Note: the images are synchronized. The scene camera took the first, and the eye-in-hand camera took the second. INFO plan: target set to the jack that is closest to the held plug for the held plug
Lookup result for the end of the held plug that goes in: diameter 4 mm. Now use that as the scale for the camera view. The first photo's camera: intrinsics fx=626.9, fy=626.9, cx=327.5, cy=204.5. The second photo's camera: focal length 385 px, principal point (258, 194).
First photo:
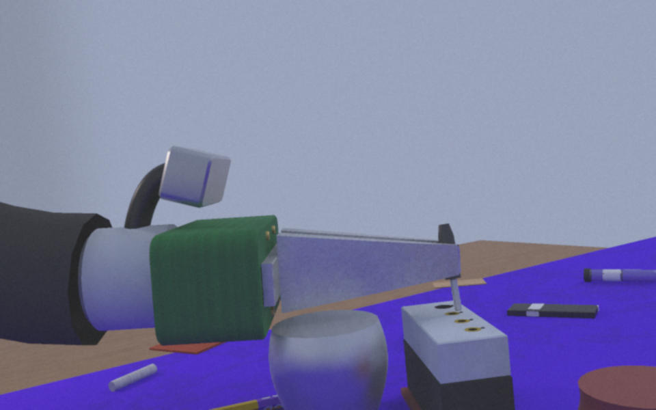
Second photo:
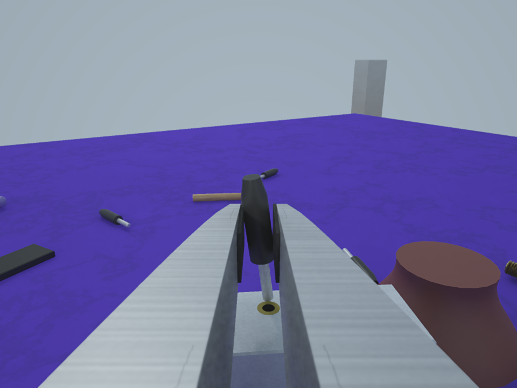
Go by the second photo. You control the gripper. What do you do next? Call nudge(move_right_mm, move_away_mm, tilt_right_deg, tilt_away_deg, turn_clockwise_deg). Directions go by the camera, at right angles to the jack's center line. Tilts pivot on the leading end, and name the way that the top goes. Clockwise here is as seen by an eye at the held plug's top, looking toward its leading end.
nudge(0.1, -3.7, 7, 4, 0)
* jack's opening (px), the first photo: (452, 313)
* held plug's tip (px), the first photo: (458, 310)
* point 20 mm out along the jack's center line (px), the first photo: (449, 278)
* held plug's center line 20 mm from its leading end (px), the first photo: (452, 274)
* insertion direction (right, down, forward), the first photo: [0.10, 0.99, 0.06]
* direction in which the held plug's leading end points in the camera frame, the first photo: [0.16, 0.99, -0.07]
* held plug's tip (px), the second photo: (268, 298)
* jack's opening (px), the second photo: (268, 308)
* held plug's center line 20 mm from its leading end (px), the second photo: (261, 253)
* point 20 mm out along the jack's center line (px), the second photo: (268, 259)
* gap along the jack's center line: 1.4 mm
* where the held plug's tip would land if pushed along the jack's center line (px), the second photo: (268, 302)
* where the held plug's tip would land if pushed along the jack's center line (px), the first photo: (458, 313)
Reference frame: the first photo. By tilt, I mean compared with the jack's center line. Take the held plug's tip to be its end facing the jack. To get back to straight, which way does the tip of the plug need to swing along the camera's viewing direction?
Away from the camera
